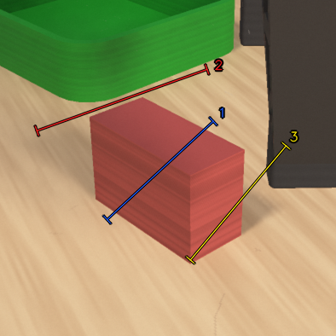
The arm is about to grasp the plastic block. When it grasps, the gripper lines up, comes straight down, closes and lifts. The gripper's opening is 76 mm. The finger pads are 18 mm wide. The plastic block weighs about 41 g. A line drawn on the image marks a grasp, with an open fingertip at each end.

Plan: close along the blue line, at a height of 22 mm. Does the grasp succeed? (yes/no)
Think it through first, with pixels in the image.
Open fingertips: (107, 219) and (213, 121)
Way in: clear.
The fingers overlap it by 14 mm from their tips.
Width at the pads: 32 mm
Once gripped, the pads press on it head-on.
Weight: about 41 g
Center of mass: (165, 176), 0 mm horizontally from the middle of where it's gripped
The pads can hold that.
Answer: yes
